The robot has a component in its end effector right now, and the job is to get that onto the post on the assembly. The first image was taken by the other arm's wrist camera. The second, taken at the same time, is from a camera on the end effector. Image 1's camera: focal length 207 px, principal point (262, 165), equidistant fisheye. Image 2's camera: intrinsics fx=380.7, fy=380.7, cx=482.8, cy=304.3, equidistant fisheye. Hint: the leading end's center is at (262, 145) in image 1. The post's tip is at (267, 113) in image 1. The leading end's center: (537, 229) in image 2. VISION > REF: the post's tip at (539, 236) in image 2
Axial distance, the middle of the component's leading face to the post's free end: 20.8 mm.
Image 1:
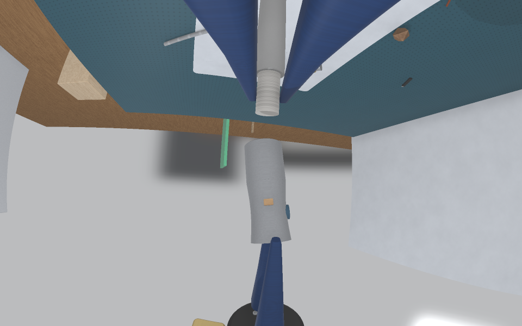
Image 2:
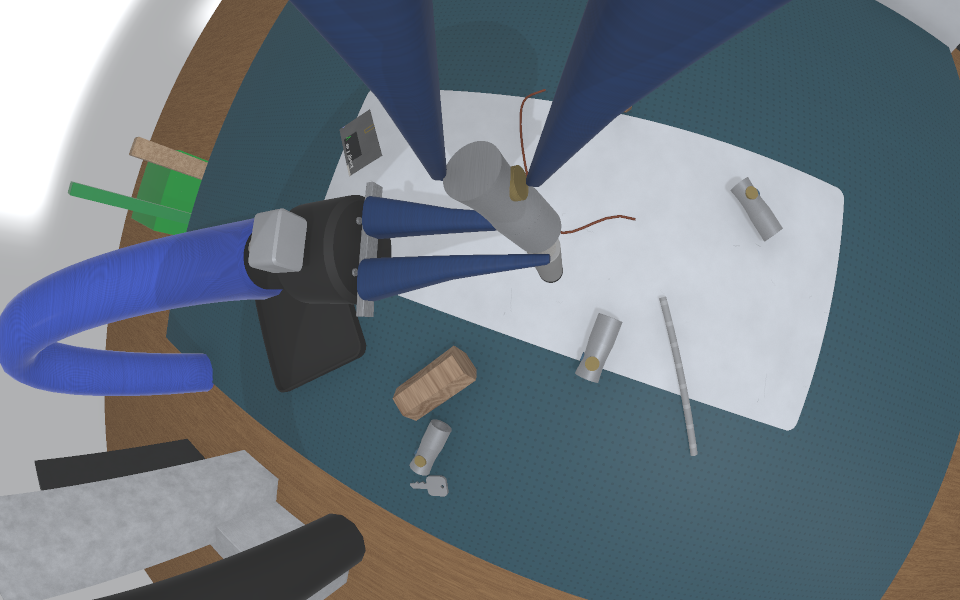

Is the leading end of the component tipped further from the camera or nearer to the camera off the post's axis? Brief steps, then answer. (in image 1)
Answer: If it were straight, the component would be seen about 86° from end-on
It's seen about 68° from end-on
Its back end leans 86 - 68 = 18° nearer to the camera, so its leading end points further from the camera
Answer: further

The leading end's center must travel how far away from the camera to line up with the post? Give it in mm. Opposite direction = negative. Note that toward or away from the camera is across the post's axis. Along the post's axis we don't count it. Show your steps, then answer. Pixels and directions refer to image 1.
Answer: Image 1: leading end at (262, 145), post at (267, 113)
Image 2: leading end at (537, 229), post at (539, 236)
Let g be the gap along the axis, d the offset away from image 1's camera, and s the offset to the right in image 1
s ≈ -1.5 mm
In image 1 it looks 20.4 mm out along the axis: 0.97 g + 0.23 d = 20.4
In image 2 it looks 0.0 mm across the axis (right is positive): 0.96 d + 0.28 s = 0.0
Solving: g = 20.9 mm, d = 0.4 mm
Answer: -0.4

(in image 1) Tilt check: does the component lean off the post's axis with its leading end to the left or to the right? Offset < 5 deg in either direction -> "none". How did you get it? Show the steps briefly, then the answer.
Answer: Leading end at (262, 145)
50 mm back along its center line: (269, 226)
If it were straight, that would be at (258, 222)
The difference has a component of 10.8 px to the right
At about 1.62 px/mm, that's 10.8 / 1.62 = 6.7 mm
Its back end leans asin(6.7 / 50) = 8° that way, so its leading end points to the left
Answer: left

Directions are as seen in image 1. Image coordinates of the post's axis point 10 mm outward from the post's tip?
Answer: (266, 128)

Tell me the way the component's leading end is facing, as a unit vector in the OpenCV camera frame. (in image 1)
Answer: [-0.08, -0.96, 0.28]

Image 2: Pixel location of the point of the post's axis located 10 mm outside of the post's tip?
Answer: (538, 231)

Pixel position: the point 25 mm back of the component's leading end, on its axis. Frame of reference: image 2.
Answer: (514, 207)

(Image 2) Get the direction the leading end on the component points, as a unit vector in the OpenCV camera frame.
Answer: [0.50, 0.18, 0.85]

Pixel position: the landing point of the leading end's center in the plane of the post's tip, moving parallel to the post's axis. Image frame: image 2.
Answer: (540, 238)

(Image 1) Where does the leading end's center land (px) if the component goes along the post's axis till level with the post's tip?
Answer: (264, 113)
